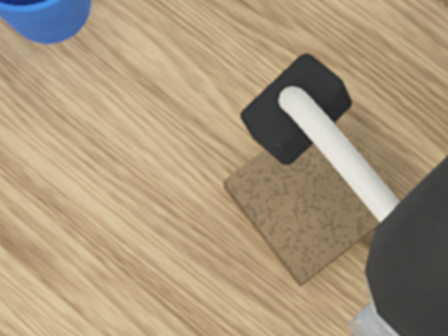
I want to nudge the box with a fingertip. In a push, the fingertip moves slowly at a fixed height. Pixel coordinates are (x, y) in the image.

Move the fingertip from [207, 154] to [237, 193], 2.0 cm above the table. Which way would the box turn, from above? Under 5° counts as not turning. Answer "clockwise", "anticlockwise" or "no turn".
anticlockwise
